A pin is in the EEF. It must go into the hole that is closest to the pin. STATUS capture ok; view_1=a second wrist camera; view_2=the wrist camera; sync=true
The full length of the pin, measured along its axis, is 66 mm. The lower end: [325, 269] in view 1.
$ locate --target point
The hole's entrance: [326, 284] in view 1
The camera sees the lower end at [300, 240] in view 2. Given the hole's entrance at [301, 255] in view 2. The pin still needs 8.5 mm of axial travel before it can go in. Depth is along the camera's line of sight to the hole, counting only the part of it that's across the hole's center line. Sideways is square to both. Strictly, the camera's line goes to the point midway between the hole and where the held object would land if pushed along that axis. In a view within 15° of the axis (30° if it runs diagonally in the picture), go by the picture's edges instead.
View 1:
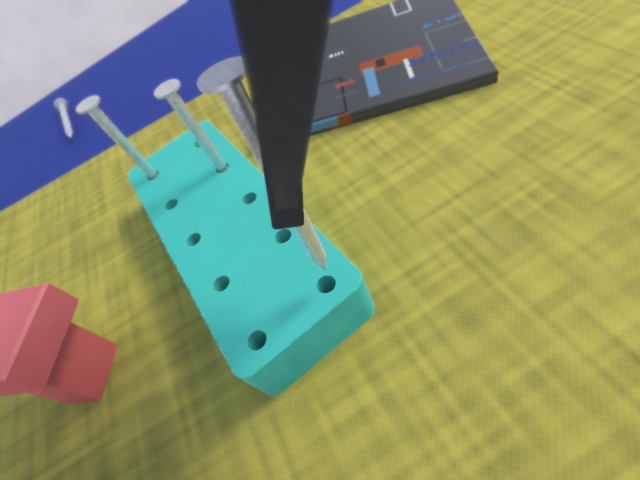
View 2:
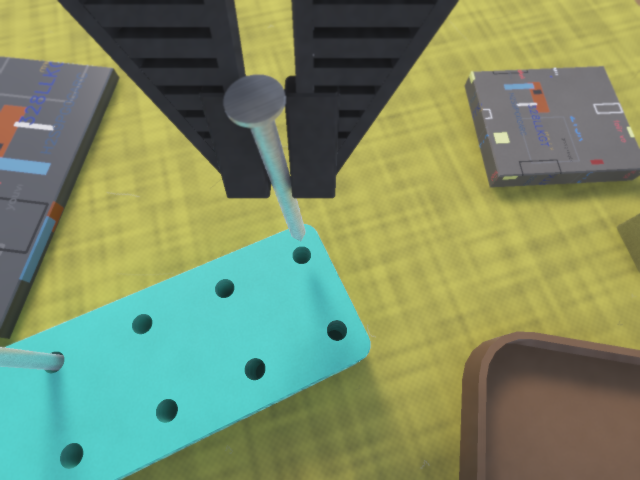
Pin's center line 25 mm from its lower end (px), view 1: [298, 216]
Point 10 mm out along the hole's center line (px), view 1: [317, 269]
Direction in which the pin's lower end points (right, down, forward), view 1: [0.30, 0.61, 0.73]
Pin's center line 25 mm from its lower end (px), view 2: [289, 206]
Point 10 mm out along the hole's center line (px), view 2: [300, 245]
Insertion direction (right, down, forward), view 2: [0.00, 0.37, 0.93]
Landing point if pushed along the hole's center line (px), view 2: [301, 249]
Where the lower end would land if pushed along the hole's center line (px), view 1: [332, 282]
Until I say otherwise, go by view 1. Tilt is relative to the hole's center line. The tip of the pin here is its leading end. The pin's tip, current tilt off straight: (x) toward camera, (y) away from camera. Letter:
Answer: x
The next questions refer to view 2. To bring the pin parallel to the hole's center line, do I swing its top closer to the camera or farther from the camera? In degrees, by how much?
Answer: 1° closer
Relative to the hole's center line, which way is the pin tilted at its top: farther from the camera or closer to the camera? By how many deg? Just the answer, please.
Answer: 1° farther
